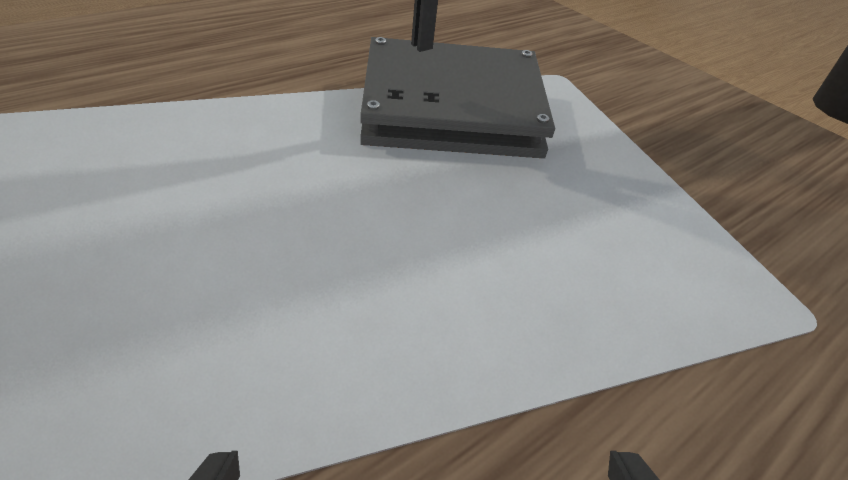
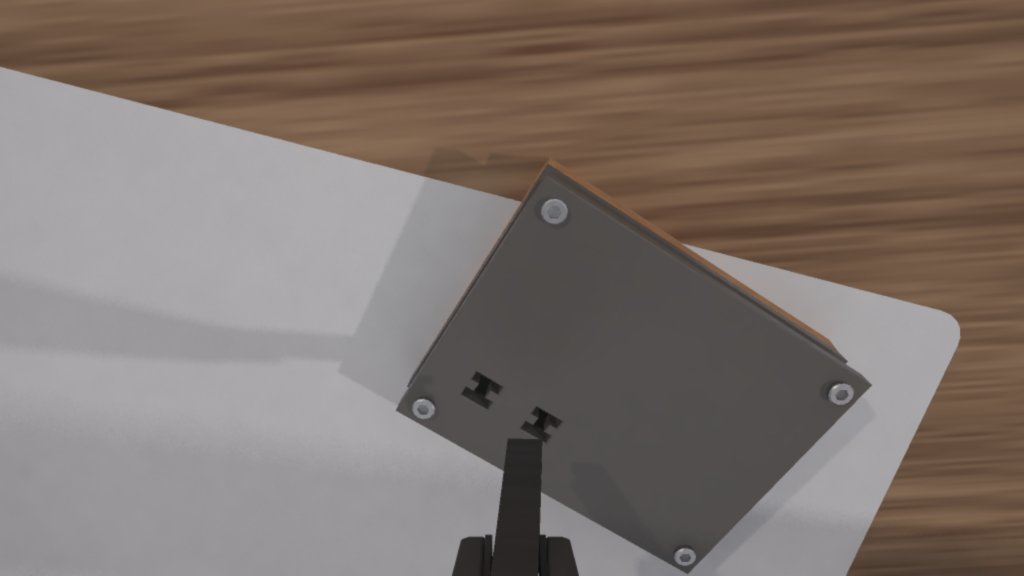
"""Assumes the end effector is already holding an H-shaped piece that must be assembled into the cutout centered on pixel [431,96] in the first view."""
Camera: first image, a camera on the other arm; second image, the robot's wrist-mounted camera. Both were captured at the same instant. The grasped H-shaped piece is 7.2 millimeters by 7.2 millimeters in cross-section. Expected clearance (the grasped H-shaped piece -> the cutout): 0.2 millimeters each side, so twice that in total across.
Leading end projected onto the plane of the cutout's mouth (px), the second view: (529, 398)
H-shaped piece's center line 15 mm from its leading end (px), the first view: (424, 14)
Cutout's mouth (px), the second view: (541, 425)
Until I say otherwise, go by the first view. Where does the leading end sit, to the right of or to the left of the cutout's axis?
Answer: Left
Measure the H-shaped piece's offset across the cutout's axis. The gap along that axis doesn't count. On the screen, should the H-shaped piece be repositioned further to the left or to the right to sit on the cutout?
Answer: It should be repositioned further to the right.
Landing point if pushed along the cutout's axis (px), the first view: (417, 90)
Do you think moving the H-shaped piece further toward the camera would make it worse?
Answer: No
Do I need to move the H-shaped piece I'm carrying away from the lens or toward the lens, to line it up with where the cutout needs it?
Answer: I need to move it toward the lens.
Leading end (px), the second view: (524, 453)
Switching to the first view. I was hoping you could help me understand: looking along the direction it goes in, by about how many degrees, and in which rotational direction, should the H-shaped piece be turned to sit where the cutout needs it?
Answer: 32° clockwise
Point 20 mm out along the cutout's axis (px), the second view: (539, 476)
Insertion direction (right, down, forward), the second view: [0.06, -0.34, 0.94]
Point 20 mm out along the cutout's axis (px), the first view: (435, 58)
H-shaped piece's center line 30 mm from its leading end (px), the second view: (516, 563)
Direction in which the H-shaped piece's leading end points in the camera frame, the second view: [0.06, -0.34, 0.94]
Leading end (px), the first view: (421, 46)
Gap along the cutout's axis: 22.6 mm
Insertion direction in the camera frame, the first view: [-0.09, 0.65, 0.75]
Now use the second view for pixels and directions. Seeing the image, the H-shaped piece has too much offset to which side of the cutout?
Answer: The left
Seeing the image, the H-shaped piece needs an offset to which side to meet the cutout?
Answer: The right
